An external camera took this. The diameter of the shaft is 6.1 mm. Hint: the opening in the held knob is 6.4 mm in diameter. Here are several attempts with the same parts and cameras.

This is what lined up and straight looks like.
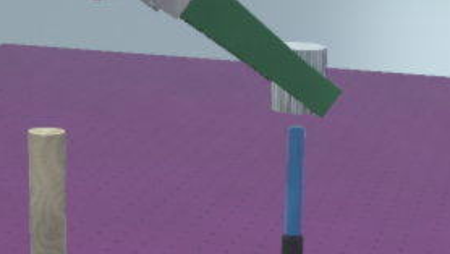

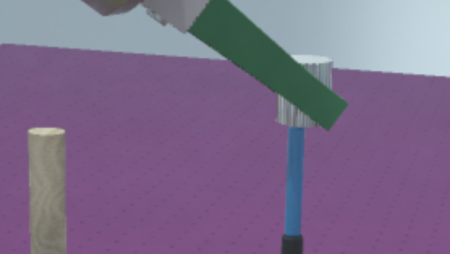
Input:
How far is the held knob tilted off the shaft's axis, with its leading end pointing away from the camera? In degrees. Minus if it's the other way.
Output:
0.4
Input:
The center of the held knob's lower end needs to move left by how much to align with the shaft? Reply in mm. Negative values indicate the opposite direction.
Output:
2.4

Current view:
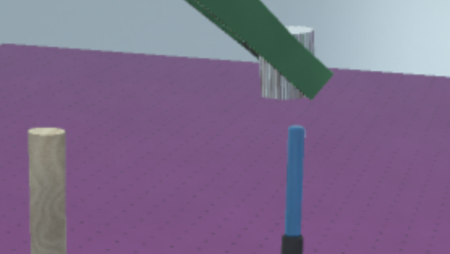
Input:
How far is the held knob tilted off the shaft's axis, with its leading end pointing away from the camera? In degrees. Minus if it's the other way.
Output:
1.5
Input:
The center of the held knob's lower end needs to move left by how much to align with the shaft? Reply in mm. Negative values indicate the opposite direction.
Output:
-3.3

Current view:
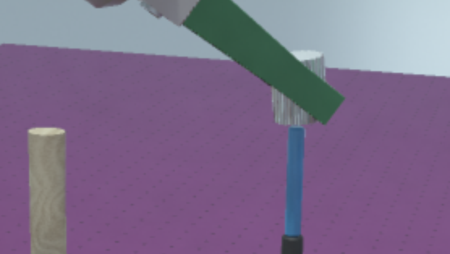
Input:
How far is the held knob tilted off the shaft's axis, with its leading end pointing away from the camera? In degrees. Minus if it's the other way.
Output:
2.5
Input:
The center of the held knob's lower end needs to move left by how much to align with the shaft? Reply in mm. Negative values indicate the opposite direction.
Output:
1.6

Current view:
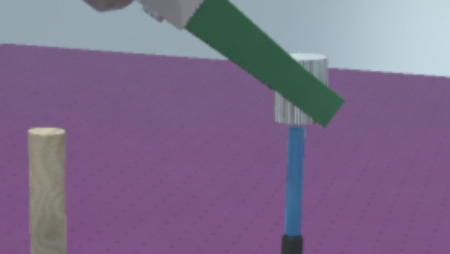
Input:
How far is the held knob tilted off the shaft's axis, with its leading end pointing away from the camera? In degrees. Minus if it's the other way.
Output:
-0.8
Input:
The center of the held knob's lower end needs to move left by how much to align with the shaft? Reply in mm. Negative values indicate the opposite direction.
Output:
1.4

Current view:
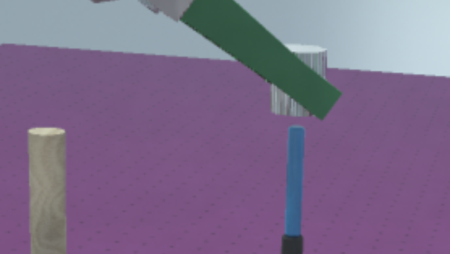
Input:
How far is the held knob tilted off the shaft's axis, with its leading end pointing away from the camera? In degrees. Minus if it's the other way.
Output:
0.0
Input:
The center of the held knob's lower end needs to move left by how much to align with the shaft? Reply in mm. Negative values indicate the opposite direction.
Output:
0.0

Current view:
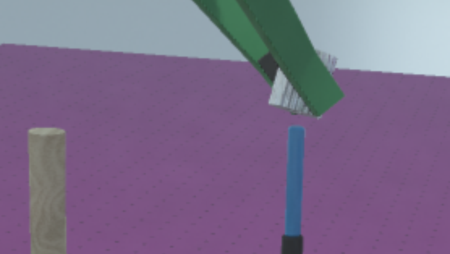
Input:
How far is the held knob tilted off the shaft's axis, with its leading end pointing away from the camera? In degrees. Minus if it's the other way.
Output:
-15.2
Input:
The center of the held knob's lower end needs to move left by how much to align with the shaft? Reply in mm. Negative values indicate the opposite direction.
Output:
-0.9

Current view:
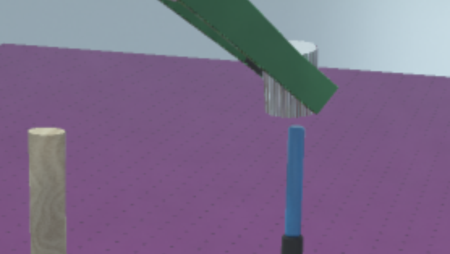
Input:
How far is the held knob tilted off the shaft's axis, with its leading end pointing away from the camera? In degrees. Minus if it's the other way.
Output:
8.1
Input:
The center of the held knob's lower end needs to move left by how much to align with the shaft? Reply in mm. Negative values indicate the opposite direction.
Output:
-1.8
